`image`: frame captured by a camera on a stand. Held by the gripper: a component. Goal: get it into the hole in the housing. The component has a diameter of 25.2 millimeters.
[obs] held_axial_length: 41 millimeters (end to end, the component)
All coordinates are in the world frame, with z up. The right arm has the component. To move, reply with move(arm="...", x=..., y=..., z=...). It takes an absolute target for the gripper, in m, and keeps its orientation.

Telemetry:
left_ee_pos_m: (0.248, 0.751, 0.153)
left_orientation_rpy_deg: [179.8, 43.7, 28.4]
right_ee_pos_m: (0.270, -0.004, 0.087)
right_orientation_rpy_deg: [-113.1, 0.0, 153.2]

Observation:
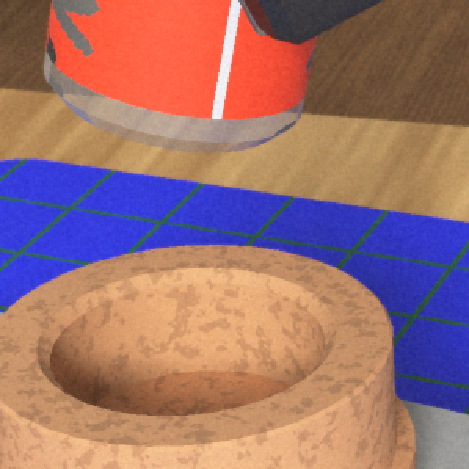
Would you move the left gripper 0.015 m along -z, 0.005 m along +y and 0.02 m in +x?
move(arm="left", x=0.268, y=0.756, z=0.138)
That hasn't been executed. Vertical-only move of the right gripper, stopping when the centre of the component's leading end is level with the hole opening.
move(arm="right", x=0.270, y=-0.004, z=0.060)
